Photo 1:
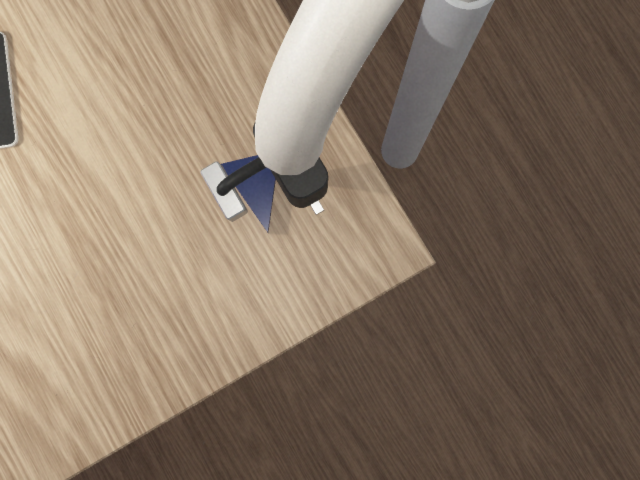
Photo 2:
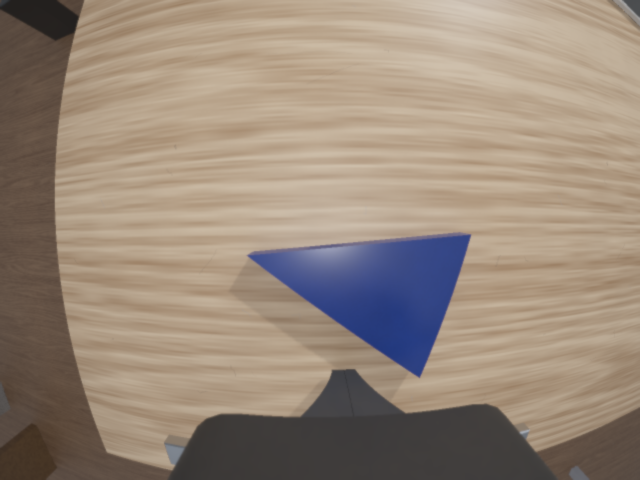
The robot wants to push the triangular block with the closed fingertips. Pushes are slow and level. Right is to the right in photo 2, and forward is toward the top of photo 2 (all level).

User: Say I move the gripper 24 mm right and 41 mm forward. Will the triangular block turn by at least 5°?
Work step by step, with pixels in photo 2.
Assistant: The push goes from (343, 372) to (392, 297).
In photo 2, it goes mostly up.
The center of mass is at (382, 290).
The push's line passes right of the center of mass.
Pushing up, right of the center of mass, turns it counterclockwise.
Answer: Yes.

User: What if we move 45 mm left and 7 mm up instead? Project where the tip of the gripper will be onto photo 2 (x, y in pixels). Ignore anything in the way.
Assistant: (256, 376)

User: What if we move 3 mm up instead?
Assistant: (343, 375)
